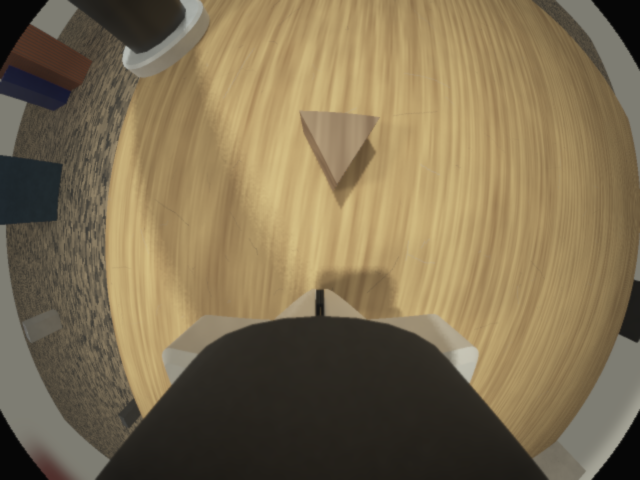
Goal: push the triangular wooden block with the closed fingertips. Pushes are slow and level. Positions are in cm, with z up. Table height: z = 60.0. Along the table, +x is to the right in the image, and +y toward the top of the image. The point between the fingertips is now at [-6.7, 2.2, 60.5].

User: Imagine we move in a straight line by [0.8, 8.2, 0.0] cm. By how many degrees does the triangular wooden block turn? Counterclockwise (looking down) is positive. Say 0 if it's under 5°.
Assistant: 0
